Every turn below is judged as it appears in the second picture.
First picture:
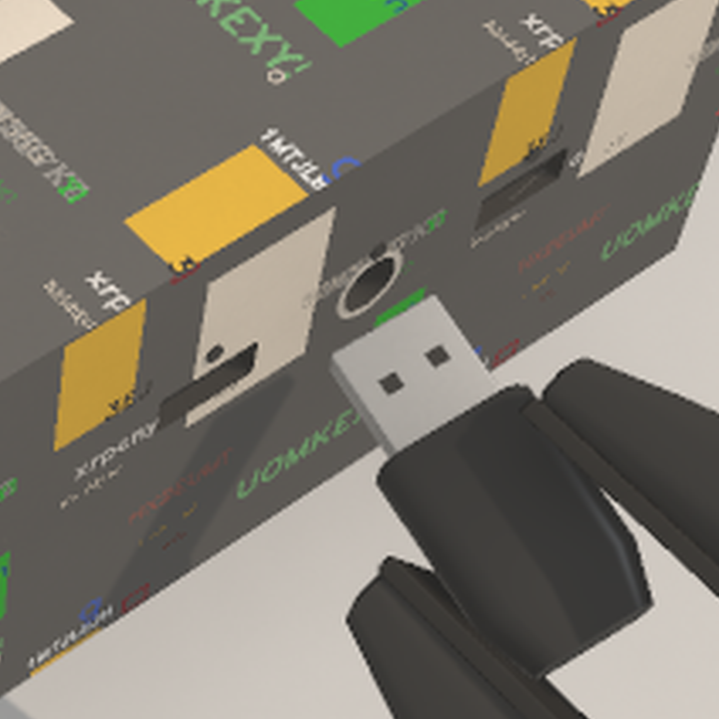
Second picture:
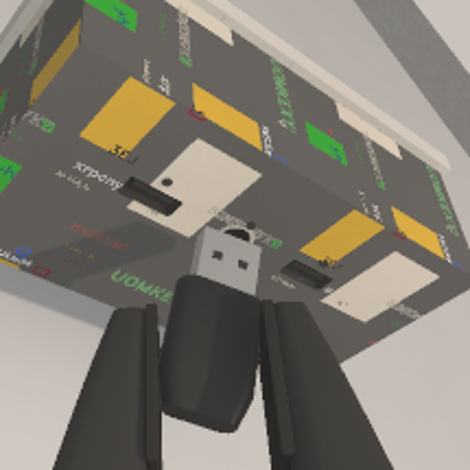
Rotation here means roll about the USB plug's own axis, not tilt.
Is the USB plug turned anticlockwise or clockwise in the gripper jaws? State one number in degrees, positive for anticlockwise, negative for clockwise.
-23
